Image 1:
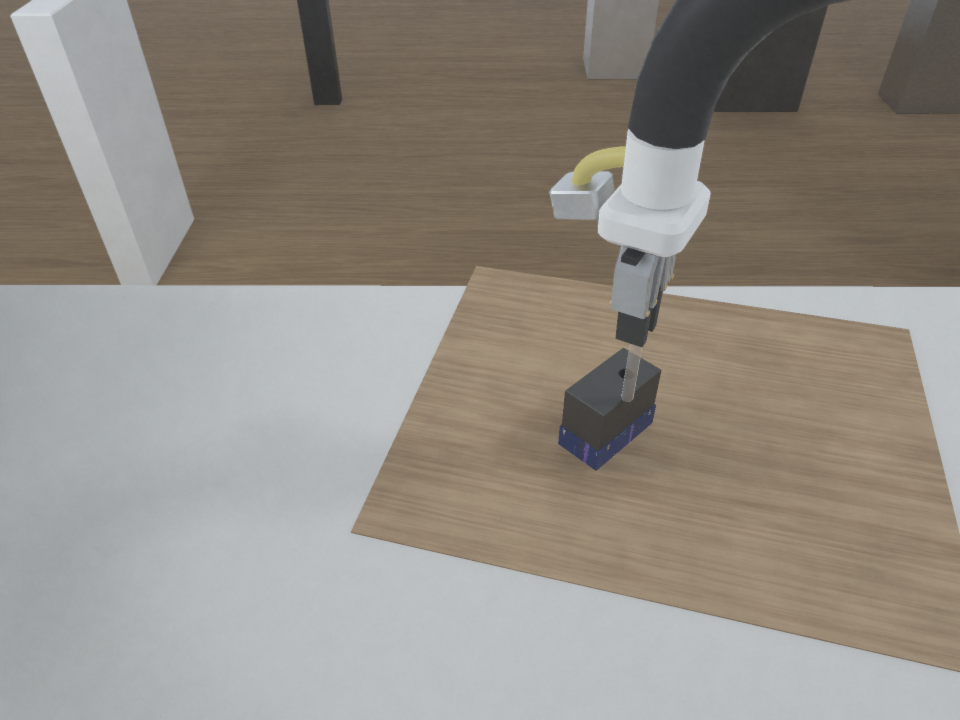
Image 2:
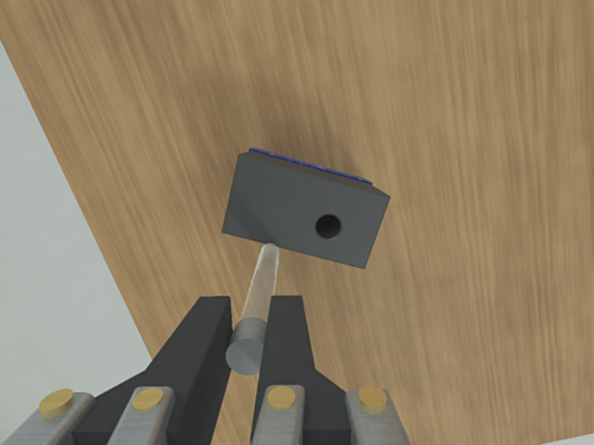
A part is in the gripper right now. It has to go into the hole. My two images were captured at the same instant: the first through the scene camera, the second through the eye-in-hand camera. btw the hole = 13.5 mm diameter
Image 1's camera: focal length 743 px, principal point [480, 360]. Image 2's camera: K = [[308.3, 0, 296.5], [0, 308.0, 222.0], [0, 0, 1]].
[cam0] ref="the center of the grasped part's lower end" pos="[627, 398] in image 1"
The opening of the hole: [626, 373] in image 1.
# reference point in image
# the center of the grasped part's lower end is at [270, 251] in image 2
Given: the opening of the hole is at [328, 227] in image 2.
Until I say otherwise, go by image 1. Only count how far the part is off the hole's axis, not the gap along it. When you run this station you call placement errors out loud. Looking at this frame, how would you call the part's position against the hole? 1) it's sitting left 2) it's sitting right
2
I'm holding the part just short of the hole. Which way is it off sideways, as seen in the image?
Right.
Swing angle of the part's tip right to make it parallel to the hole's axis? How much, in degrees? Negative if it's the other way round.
0
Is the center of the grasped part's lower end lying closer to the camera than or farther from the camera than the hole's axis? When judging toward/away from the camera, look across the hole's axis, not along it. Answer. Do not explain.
closer
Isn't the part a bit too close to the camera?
Yes
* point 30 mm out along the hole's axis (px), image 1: [630, 347]
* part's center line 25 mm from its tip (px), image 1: [630, 376]
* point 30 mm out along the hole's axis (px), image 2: [335, 246]
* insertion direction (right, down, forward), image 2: [-0.01, -0.26, 0.97]
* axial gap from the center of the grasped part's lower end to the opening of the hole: 2.2 mm
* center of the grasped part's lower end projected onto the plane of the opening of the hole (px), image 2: [270, 250]
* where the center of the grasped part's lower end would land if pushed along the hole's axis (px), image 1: [626, 400]
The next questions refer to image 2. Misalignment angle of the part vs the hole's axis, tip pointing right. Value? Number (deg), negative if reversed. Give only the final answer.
0
